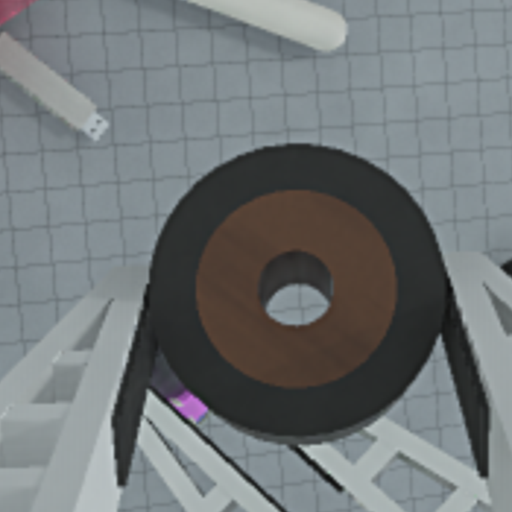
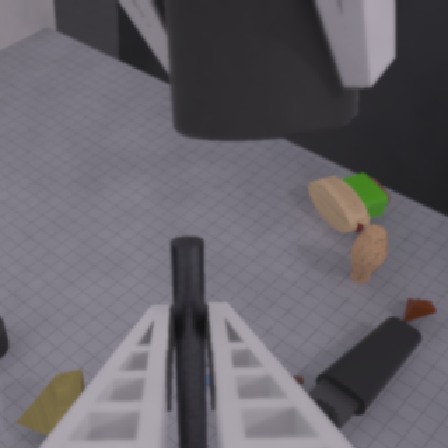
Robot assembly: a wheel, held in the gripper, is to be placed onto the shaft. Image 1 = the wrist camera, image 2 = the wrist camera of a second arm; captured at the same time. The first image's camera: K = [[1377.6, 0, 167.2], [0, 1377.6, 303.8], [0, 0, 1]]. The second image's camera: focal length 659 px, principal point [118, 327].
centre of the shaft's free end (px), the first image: [141, 337]
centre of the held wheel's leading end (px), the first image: [298, 316]
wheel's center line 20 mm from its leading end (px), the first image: [295, 290]
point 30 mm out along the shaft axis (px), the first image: [118, 303]
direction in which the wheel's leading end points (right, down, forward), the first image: [0.11, 0.15, 0.98]
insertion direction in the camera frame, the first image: [0.07, 0.15, 0.99]
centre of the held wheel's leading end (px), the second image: [262, 123]
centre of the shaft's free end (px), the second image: [187, 241]
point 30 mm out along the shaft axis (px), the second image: [182, 90]
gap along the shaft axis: 26.3 mm
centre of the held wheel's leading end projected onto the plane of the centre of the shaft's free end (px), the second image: [258, 268]
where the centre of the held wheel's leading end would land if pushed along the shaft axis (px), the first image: [293, 344]
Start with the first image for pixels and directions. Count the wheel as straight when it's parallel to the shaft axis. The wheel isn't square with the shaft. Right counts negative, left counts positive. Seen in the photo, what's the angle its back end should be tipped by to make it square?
-2°
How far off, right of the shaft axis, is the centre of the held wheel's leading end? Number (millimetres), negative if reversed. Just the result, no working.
+20.4
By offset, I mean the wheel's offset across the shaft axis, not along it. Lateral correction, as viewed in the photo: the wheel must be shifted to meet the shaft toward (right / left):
Left
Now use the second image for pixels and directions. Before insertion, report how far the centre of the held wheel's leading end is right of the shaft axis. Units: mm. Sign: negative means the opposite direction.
+13.9
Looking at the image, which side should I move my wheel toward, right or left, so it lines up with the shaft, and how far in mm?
Left, 13.9 mm
